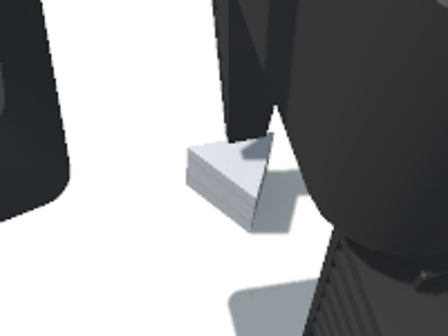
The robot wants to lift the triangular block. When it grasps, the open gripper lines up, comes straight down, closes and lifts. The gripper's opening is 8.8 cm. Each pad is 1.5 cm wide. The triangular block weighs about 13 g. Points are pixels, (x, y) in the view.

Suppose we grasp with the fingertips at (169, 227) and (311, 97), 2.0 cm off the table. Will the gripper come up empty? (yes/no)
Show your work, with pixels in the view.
Way in: clear.
The fingers overlap it by 0.6 cm from their tips.
Width at the pads: 2.9 cm
Once gripped, the pads press on it head-on.
Weight: about 13 g
Center of mass: (236, 177), 0.3 cm horizontally from the middle of where it's gripped
The pads can hold that.
Answer: no
